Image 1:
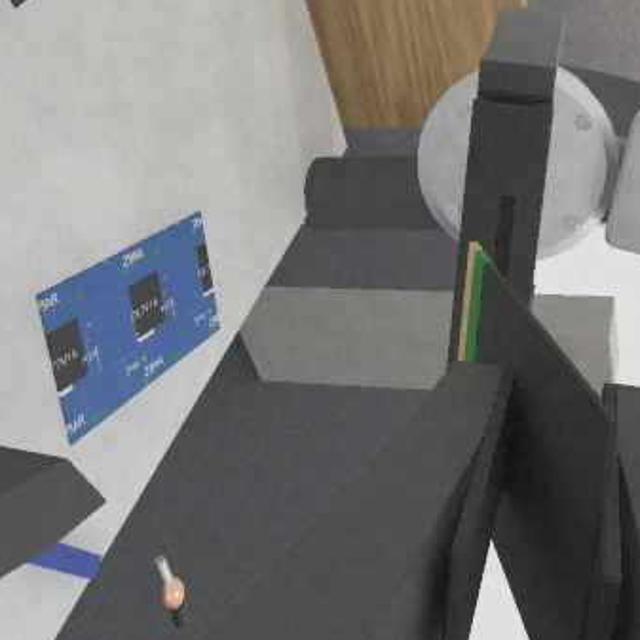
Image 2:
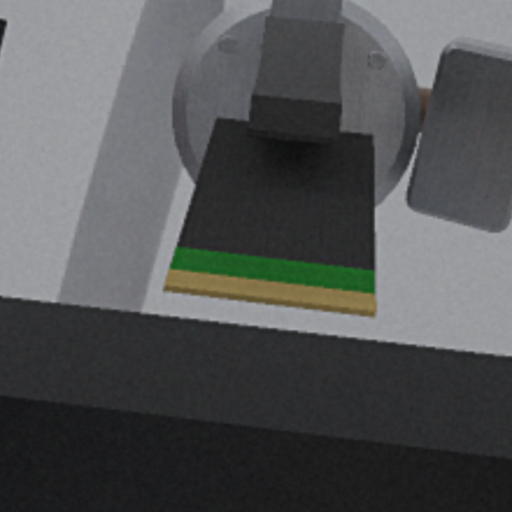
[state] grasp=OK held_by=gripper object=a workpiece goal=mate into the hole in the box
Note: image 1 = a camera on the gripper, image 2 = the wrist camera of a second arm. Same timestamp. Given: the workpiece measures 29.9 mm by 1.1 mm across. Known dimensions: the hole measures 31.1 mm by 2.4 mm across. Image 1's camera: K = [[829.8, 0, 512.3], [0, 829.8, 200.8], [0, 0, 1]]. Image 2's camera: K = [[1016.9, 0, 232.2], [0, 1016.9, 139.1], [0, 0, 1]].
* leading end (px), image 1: (463, 340)
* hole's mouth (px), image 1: (499, 277)
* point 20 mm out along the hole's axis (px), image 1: (492, 311)
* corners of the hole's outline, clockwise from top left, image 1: (501, 196), (514, 198), (496, 354), (484, 352)
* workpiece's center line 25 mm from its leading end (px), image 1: (503, 416)
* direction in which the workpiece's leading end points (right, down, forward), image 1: [-0.25, -0.21, 0.95]
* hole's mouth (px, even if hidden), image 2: (249, 385)
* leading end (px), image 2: (268, 301)
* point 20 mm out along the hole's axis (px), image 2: (259, 319)
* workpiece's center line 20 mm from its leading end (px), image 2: (279, 227)
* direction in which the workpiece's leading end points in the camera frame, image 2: [-0.12, 0.44, -0.89]
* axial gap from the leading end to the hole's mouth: 36.5 mm
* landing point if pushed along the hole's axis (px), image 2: (253, 415)
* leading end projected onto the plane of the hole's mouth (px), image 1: (482, 271)
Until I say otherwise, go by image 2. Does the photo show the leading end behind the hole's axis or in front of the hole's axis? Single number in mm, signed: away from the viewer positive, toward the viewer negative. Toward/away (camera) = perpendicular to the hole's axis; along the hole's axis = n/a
3.2
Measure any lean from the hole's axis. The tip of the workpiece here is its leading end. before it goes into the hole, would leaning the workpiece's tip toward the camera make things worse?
no
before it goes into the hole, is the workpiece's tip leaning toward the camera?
no
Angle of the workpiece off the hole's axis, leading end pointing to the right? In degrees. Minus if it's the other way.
0
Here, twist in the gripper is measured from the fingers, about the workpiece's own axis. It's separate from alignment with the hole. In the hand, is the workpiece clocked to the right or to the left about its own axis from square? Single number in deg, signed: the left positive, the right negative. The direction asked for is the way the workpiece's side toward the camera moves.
0
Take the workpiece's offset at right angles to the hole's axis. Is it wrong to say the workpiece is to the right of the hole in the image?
No
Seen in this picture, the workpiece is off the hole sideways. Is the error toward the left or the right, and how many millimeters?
Toward the right, 0.9 mm
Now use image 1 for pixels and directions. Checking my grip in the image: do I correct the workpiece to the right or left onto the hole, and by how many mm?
Right, 3.3 mm
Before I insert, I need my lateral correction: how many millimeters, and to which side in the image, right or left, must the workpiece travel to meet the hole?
3.3 mm, right
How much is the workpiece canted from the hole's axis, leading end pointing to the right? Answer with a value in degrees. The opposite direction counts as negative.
-16
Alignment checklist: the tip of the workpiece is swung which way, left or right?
left
